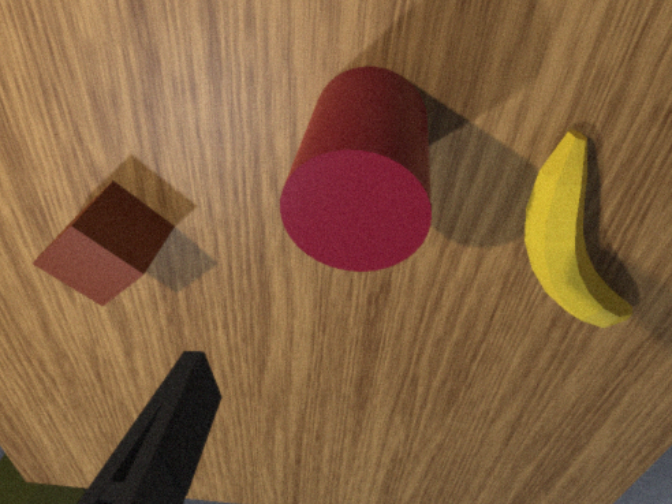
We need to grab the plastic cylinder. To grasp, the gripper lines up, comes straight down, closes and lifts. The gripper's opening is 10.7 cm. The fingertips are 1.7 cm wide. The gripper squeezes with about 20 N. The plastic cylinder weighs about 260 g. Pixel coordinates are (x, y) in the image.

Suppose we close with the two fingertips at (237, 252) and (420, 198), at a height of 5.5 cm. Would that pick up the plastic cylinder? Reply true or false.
false
